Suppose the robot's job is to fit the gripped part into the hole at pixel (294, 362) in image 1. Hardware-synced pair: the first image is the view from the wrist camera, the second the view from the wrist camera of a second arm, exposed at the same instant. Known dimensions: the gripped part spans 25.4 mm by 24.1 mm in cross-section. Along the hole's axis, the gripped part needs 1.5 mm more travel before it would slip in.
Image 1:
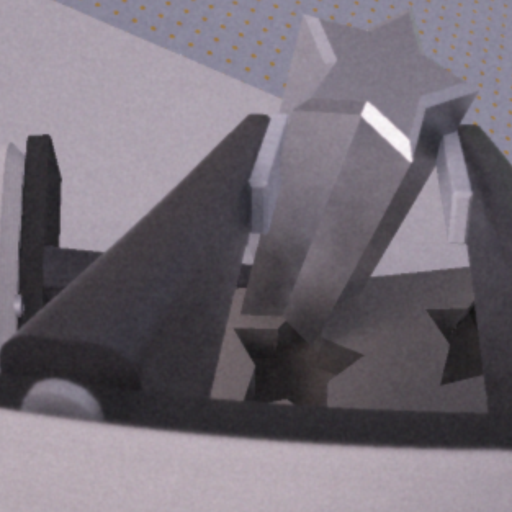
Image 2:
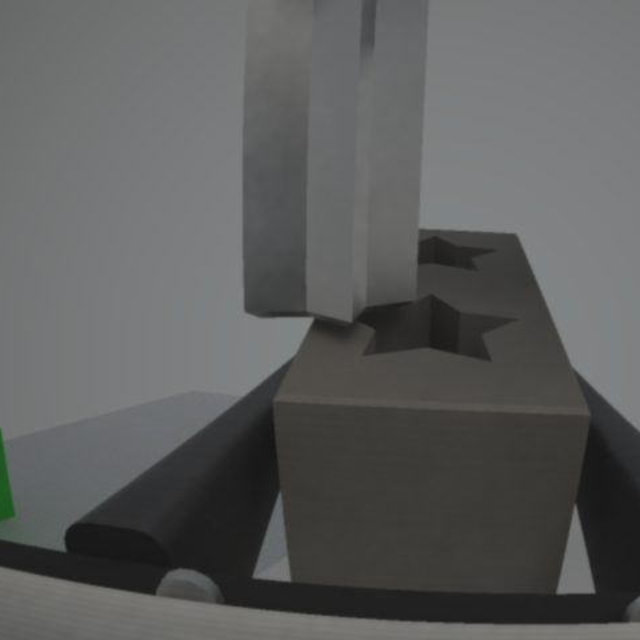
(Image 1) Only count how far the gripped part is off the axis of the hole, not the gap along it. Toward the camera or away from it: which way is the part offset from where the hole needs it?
Away

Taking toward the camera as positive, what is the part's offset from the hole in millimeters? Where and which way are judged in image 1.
-15.4 mm

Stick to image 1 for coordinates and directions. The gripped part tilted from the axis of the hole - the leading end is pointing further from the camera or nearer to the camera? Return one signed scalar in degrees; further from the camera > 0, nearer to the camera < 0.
-1

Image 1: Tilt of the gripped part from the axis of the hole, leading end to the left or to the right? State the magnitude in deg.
6° left

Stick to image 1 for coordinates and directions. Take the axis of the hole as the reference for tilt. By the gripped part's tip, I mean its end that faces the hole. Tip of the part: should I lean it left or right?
Right.

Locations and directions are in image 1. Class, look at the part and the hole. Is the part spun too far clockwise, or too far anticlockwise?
clockwise
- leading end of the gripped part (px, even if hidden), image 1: (295, 288)
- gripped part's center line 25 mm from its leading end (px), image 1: (315, 237)
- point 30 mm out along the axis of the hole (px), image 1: (302, 312)
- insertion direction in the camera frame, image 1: [-0.09, 0.53, 0.84]
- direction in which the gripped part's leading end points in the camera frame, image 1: [-0.19, 0.53, 0.82]
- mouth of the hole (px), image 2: (428, 325)
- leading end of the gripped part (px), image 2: (325, 307)
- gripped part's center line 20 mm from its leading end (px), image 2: (327, 170)
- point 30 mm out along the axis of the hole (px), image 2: (437, 114)
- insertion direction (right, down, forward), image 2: [-0.04, 0.91, 0.42]
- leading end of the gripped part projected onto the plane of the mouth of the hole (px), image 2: (325, 316)
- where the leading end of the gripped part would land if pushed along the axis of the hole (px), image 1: (294, 291)
